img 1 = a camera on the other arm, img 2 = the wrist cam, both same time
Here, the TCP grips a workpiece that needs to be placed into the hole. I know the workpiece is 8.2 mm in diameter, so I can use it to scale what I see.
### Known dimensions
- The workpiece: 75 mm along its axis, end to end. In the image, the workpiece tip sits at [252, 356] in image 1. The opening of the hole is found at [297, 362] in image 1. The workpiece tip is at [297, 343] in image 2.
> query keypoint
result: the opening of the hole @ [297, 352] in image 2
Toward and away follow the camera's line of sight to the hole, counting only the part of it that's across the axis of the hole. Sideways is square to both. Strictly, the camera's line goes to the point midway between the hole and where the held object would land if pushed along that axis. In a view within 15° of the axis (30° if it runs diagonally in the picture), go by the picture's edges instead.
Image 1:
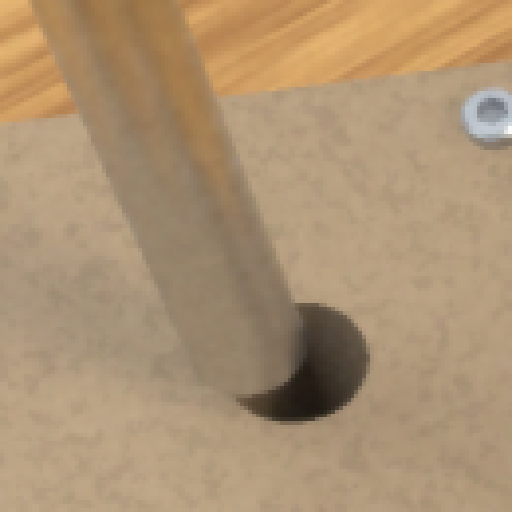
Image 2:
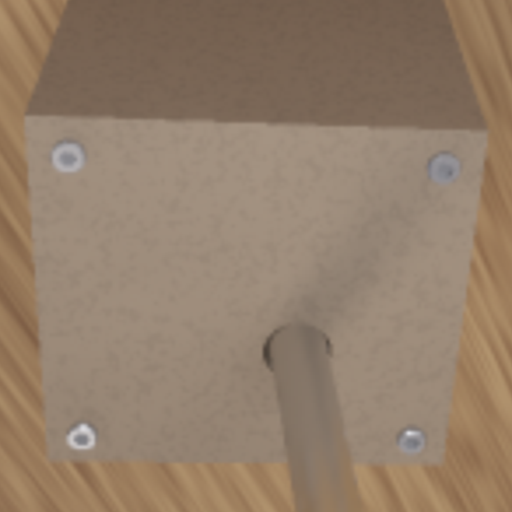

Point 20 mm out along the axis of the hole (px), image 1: [221, 178]
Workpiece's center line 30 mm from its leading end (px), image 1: [115, 26]
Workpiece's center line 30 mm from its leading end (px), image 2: [324, 487]
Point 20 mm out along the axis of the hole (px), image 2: [300, 443]
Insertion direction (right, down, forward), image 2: [-0.06, -0.50, 0.87]
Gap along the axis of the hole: 2 mm
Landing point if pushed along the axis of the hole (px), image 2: [297, 337]
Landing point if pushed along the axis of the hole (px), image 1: [258, 369]
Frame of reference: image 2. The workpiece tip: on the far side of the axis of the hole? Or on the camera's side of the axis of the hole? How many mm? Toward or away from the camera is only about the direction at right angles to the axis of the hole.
Camera's side, 3 mm
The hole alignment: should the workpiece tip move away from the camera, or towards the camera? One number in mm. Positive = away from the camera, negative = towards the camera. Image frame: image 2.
+3
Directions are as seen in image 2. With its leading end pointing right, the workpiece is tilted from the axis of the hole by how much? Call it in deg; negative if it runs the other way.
-5
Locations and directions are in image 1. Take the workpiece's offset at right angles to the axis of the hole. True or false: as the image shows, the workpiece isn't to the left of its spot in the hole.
False
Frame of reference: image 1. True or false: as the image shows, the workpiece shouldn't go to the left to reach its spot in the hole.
True
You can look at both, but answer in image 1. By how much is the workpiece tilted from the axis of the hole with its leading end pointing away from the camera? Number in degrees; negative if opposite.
-5
